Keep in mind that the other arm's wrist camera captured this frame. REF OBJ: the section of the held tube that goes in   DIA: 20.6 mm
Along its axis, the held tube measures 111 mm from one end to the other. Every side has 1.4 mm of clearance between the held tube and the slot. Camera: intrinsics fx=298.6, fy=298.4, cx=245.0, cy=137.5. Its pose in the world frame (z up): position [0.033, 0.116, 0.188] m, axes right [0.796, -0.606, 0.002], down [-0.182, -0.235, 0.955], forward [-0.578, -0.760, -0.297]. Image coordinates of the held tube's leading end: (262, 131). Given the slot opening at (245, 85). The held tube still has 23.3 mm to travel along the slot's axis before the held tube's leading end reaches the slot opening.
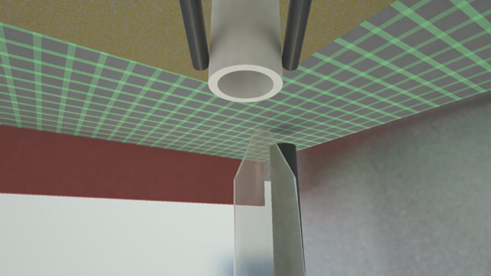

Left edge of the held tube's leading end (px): (254, 131)
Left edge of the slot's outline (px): (217, 86)
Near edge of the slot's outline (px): (244, 70)
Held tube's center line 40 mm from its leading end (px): (267, 249)
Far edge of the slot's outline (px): (246, 98)
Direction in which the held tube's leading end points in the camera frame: [-0.02, -0.90, 0.43]
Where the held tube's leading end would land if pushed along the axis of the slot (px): (260, 74)
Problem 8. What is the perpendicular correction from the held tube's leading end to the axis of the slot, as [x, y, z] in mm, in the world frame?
[-9.8, -3.1, 0.3]
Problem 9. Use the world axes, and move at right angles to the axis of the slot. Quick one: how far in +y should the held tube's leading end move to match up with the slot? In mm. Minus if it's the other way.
-3
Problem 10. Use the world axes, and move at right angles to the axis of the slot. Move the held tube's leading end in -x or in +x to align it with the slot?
-x
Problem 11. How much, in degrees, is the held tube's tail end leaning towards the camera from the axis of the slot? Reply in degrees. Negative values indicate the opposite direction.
6
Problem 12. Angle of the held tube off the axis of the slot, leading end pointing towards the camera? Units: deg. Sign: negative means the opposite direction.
-6
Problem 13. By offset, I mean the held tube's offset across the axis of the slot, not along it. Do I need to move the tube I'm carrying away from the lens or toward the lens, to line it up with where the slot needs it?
I need to move it away from the lens.
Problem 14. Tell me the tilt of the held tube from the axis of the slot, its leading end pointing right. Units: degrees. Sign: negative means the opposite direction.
-1
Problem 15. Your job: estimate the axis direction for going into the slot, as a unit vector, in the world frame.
[-0.02, -0.03, -1.00]
